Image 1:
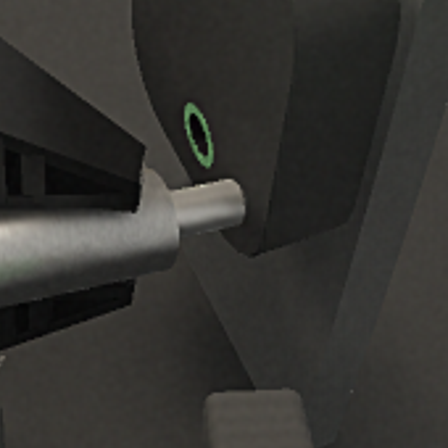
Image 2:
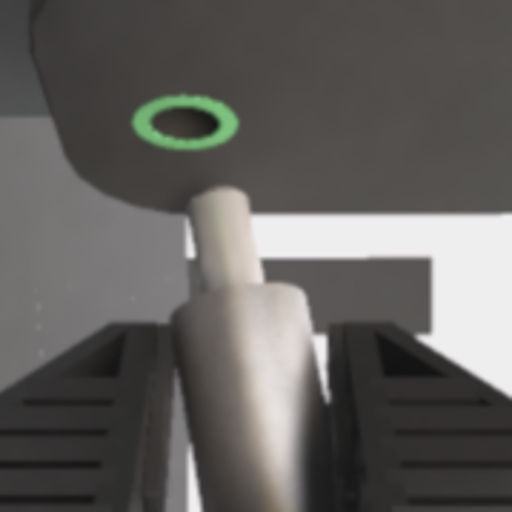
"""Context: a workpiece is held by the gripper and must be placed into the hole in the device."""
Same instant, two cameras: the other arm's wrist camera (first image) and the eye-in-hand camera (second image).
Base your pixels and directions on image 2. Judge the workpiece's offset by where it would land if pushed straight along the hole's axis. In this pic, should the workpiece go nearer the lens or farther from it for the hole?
Nearer
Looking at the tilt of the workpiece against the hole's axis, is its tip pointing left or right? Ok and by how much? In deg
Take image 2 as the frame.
10 deg left
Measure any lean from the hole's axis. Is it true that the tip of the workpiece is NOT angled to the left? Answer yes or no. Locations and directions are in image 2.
no
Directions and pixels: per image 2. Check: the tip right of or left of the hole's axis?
right
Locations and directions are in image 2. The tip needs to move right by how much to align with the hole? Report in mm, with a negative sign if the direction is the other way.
-2.6
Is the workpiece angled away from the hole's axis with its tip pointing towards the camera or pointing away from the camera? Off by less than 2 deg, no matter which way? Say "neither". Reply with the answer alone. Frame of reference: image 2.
neither
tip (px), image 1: (239, 200)
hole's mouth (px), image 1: (198, 135)
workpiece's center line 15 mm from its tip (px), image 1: (123, 226)
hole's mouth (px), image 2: (185, 123)
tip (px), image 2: (215, 196)
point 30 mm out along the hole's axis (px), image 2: (178, 498)
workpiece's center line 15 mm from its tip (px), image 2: (245, 353)
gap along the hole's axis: 0.5 mm
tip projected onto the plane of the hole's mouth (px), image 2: (215, 191)
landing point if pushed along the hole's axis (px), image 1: (242, 199)
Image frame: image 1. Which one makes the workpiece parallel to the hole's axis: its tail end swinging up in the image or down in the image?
down
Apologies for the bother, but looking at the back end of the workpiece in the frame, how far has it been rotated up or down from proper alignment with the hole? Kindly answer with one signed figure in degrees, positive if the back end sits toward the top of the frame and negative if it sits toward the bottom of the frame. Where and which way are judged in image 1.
+6°
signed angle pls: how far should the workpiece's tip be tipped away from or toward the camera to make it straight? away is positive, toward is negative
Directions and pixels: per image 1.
-9°
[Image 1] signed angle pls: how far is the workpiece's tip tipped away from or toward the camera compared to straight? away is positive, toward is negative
+9°
